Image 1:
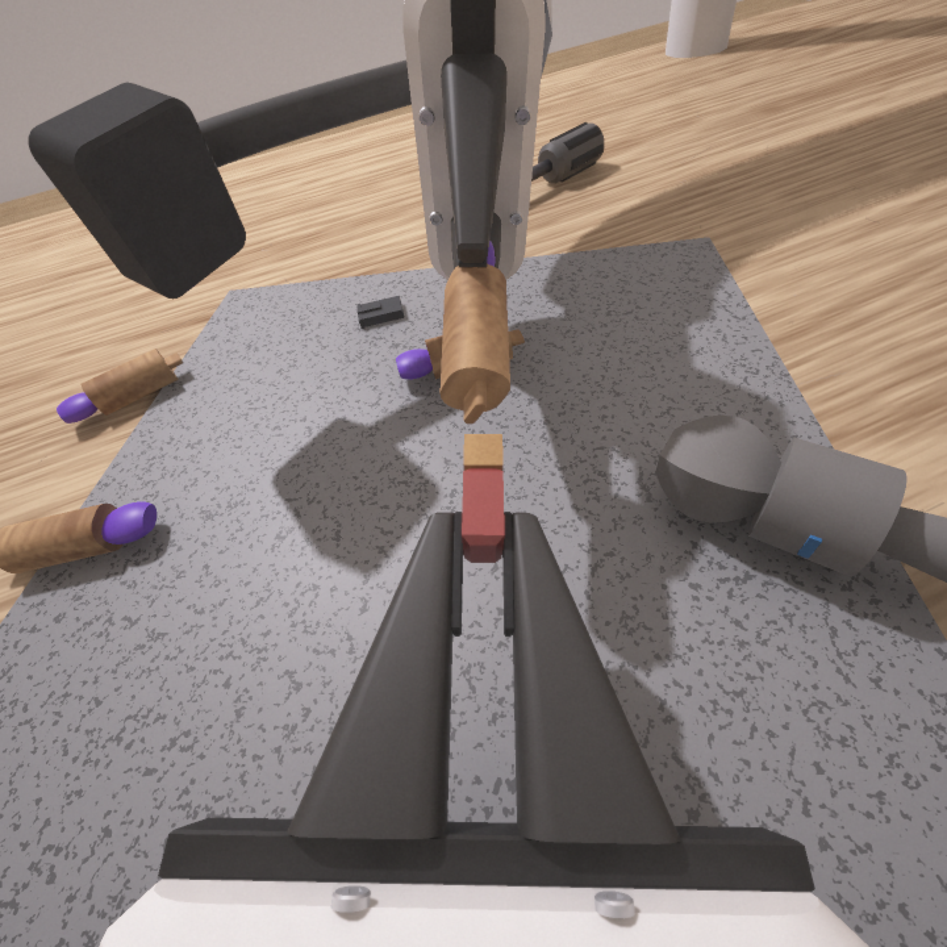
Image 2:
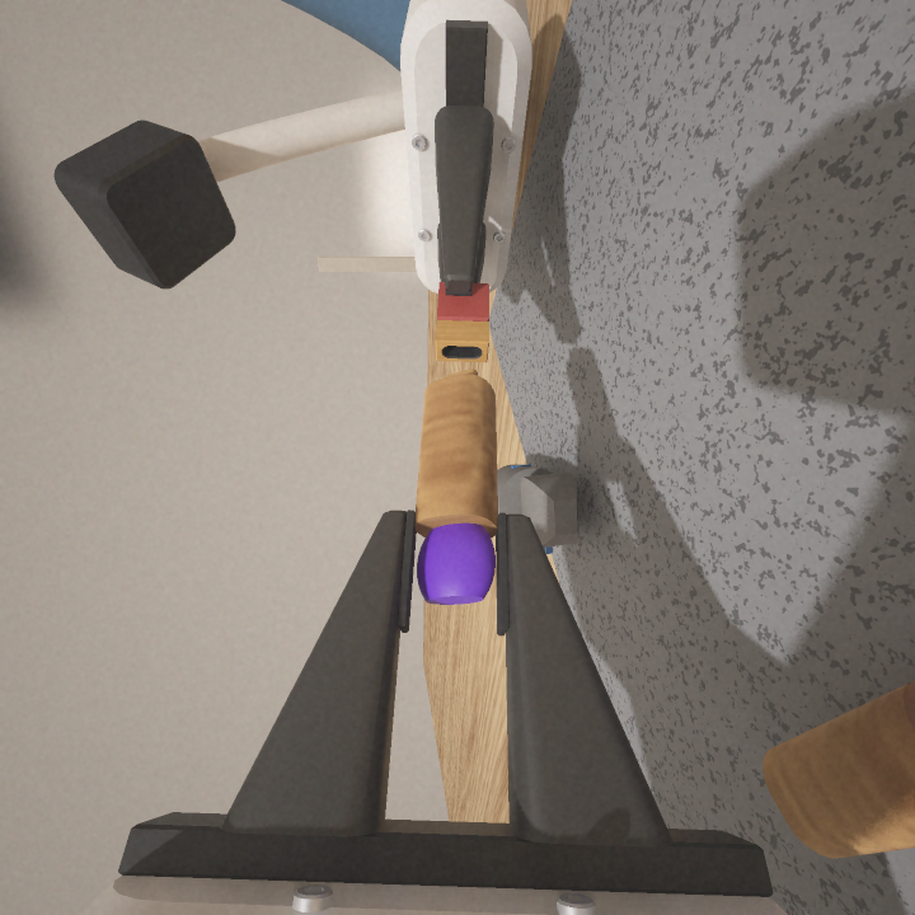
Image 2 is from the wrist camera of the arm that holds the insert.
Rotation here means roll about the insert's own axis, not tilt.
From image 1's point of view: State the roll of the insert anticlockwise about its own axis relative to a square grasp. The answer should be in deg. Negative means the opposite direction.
-25
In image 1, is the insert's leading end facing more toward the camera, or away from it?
toward
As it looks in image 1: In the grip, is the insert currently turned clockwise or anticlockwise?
clockwise
